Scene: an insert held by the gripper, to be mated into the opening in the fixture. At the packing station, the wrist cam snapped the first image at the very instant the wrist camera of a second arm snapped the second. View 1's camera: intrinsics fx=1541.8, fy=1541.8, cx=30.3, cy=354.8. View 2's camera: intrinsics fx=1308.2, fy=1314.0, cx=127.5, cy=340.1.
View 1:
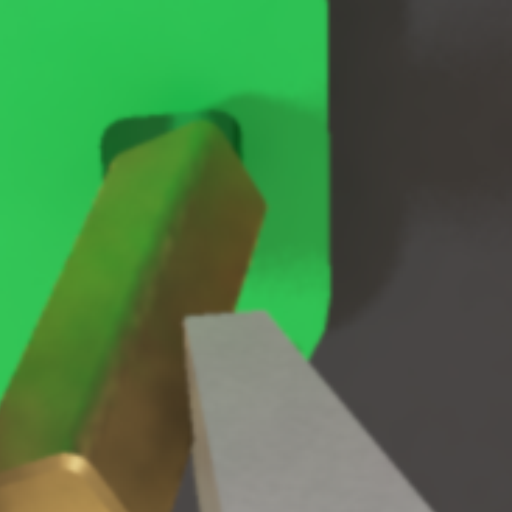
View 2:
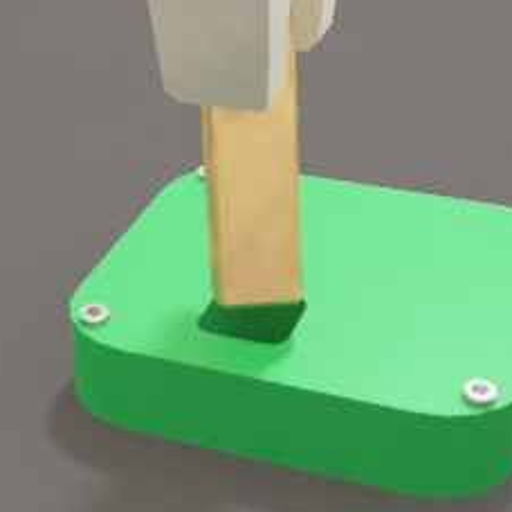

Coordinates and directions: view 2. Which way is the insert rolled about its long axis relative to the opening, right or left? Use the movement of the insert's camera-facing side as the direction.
Right
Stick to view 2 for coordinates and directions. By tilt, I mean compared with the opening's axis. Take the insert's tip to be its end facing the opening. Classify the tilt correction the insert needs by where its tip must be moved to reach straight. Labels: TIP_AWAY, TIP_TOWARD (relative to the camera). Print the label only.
TIP_AWAY
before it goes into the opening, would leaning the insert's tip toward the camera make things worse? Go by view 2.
yes
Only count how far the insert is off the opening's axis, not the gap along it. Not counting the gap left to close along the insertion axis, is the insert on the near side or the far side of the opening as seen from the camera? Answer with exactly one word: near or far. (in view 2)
near
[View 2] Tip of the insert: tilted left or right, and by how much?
Right by 4°
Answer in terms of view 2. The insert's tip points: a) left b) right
b
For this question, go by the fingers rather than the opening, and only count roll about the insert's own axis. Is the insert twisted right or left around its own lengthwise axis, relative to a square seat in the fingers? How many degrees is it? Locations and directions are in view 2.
Right, 29 deg
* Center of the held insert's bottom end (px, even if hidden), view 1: x=190, y=183
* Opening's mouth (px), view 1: x=173, y=179
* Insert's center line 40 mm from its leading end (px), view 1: x=70, y=491
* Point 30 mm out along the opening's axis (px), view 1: x=196, y=336
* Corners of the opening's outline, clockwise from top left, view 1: x=97, y=119, x=240, y=107, x=246, y=237, x=108, y=248
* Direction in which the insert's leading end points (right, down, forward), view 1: [0.29, -0.62, 0.73]
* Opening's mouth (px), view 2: x=252, y=313
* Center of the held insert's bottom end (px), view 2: x=256, y=298
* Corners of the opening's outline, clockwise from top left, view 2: x=223, y=282, x=311, y=298, x=283, y=347, x=191, y=329
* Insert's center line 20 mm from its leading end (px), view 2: x=249, y=146
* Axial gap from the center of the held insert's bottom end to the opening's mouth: 3 mm
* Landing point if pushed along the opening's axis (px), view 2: x=255, y=320
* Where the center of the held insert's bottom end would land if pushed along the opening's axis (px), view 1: x=187, y=168
